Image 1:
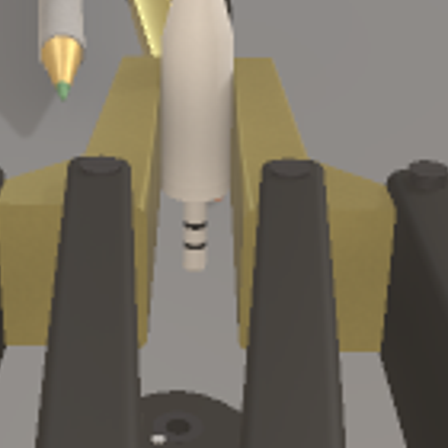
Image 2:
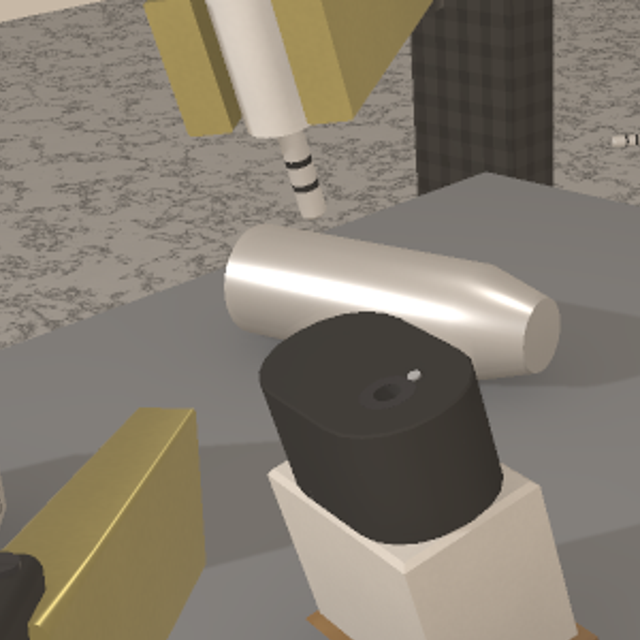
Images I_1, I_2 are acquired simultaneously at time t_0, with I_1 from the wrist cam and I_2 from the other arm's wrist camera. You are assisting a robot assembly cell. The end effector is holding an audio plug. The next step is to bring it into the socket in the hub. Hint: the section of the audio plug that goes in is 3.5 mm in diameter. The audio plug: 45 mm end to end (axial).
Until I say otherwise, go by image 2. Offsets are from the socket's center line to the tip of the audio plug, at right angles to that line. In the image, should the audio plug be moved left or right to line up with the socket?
Right
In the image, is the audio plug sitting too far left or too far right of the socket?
Left
